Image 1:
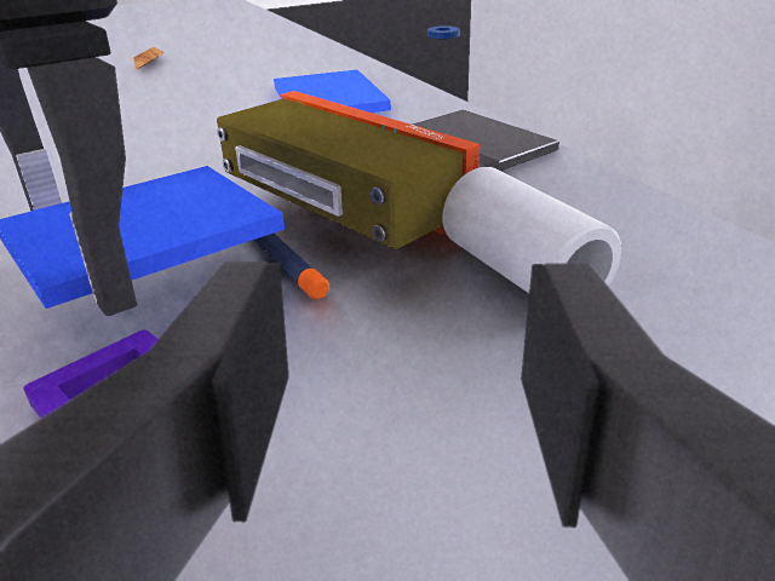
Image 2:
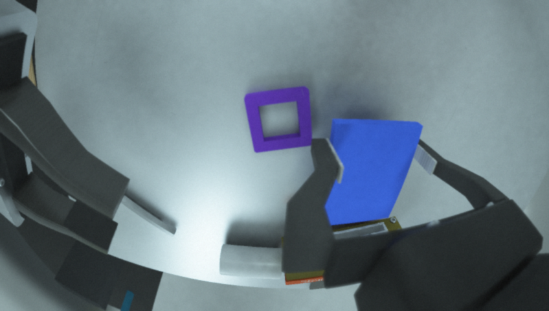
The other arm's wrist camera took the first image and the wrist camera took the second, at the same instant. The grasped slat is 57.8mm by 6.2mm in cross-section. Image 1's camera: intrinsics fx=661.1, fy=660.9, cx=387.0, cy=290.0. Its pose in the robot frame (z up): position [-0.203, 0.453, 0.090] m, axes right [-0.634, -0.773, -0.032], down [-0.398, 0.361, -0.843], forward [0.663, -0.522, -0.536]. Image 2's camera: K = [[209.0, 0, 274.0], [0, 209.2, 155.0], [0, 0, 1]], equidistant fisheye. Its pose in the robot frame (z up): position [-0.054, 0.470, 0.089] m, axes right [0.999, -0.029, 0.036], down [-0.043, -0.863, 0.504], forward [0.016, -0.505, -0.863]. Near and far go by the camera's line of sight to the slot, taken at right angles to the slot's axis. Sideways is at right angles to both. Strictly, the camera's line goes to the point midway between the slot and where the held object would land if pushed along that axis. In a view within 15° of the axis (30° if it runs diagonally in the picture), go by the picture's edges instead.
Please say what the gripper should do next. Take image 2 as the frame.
Swing the grasped slat's rear end 6 degrees to the left, pivoting on its leading end. Then push it straight in.
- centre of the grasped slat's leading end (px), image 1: [243, 195]
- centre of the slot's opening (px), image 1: [283, 179]
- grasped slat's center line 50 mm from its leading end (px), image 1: [107, 234]
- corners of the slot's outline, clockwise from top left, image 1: [238, 153], [332, 192], [333, 209], [241, 168]
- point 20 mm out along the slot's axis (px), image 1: [239, 195]
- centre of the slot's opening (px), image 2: [351, 234]
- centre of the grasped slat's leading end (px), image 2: [354, 219]
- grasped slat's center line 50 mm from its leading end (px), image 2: [372, 164]
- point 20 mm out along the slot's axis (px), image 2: [355, 218]
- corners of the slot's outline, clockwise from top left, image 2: [316, 237], [382, 224], [384, 229], [317, 243]
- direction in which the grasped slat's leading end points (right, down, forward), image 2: [0.01, 0.85, 0.52]
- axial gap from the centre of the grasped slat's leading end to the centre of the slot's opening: 18.4 mm
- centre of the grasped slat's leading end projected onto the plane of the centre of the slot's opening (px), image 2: [351, 234]
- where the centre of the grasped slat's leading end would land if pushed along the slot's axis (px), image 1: [283, 180]
